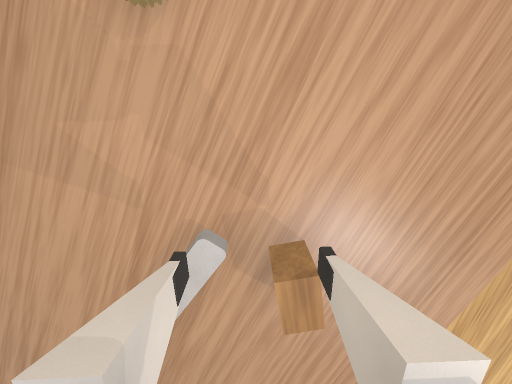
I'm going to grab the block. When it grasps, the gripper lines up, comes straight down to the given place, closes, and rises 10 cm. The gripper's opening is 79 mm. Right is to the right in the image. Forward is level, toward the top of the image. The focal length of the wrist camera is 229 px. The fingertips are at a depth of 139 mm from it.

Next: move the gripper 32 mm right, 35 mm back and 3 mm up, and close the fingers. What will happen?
The fingers miss it, and close on air.

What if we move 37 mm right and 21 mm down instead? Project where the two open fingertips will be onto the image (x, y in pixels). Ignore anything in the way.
[248, 244] and [361, 241]
